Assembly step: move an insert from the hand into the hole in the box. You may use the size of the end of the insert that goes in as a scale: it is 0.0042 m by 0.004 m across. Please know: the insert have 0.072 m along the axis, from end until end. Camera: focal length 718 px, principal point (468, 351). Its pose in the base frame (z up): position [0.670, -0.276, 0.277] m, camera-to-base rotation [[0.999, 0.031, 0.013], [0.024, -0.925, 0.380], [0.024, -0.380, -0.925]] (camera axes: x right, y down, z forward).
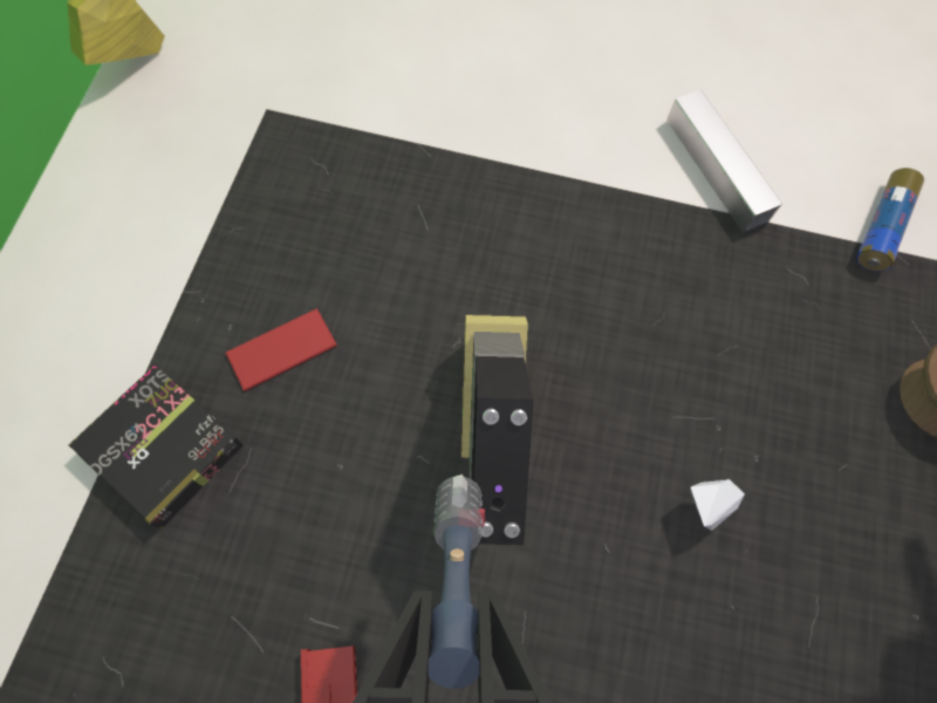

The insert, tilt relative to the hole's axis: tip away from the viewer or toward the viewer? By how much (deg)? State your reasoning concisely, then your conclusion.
If it were straight, the insert would be seen about 29° from end-on
It's seen about 29° from end-on
Its back end leans 29 - 29 = 0°
=> 0°
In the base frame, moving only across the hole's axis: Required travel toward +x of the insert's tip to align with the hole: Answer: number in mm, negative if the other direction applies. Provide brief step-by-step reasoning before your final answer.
Move to the right ≈ 10.9 mm, along [1.00, 0.05, 0.04]
Move away from the viewer ≈ 12.6 mm, along [0.07, -0.76, -0.65]
x: 10.9 × 1.0 + 12.6 × 0.07 = 11.8 mm
=> 11.8
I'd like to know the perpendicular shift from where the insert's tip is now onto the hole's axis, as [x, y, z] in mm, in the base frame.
[11.7, -9.0, -7.7]
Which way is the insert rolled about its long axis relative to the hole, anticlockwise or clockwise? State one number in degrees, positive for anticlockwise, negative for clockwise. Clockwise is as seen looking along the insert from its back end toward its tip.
0
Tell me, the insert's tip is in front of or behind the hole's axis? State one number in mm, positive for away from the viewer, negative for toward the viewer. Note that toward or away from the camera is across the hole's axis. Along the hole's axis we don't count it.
-12.6
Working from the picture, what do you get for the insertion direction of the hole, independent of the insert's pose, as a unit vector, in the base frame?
[0.00, 0.65, -0.76]
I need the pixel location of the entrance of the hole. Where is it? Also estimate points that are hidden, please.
(497, 504)
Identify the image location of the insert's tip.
(459, 481)
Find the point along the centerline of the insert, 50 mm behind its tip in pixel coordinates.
(455, 592)
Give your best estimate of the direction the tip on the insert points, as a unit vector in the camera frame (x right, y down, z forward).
[0.00, -0.31, 0.95]
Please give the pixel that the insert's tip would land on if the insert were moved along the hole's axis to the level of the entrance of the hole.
(459, 467)
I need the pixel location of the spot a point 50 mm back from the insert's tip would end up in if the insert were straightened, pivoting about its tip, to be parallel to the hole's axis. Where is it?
(457, 592)
